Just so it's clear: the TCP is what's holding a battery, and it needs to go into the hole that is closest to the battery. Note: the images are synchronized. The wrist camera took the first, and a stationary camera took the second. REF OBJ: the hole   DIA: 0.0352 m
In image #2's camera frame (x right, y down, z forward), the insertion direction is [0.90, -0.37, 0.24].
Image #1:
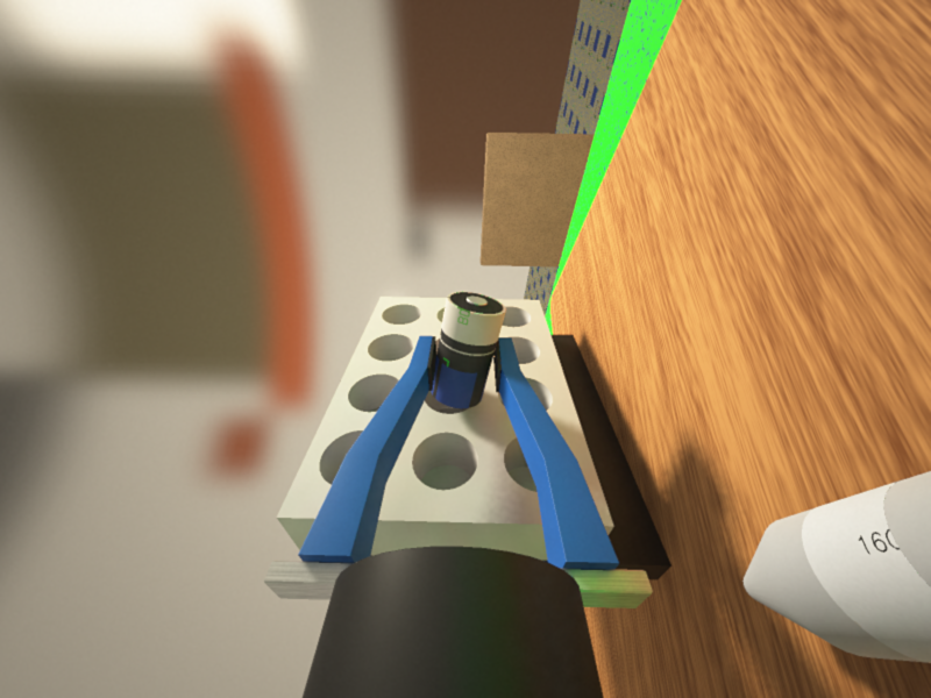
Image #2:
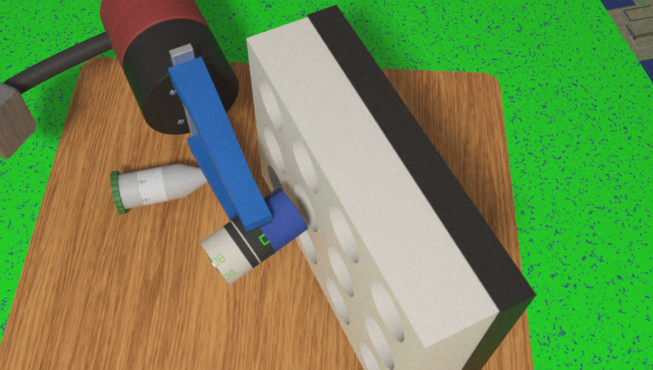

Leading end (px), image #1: (456, 392)
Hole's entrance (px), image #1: (450, 393)
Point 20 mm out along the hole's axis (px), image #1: (449, 370)
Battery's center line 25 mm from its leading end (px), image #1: (464, 358)
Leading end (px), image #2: (293, 208)
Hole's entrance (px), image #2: (305, 206)
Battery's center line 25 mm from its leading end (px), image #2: (261, 230)
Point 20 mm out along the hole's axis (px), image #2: (277, 218)
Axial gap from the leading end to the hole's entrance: 6.4 mm
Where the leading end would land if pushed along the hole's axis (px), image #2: (302, 204)
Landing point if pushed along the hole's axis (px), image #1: (456, 399)

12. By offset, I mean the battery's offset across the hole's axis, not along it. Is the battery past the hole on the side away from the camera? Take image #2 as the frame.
Yes

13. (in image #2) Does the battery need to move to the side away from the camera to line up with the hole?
No

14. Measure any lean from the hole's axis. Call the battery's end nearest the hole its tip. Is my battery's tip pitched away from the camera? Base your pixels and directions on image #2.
No.

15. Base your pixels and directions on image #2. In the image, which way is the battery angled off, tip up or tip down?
Tip up

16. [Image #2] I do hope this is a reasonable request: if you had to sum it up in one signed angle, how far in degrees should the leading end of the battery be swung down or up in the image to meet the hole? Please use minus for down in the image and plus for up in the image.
-13°

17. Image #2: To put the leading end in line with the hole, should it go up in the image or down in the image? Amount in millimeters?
2.3 mm down

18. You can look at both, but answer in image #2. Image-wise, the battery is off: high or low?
High

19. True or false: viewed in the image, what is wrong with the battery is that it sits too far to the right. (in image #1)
True

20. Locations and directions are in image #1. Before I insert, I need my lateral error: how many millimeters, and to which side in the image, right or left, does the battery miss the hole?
4.1 mm, right

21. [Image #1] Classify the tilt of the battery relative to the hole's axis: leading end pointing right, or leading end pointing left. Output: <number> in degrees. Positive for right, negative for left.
-11

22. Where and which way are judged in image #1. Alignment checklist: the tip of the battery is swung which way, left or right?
left

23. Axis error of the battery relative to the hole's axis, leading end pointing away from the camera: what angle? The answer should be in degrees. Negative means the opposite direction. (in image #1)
-8

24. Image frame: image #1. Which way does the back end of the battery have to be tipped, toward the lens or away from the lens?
Toward the lens
